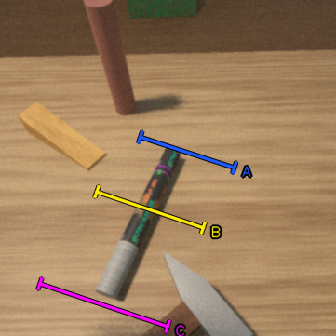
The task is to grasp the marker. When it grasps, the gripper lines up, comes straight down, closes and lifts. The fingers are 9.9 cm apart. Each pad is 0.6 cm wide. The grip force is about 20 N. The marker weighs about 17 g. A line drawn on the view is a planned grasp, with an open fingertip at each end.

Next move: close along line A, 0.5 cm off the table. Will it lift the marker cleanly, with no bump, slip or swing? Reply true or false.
false
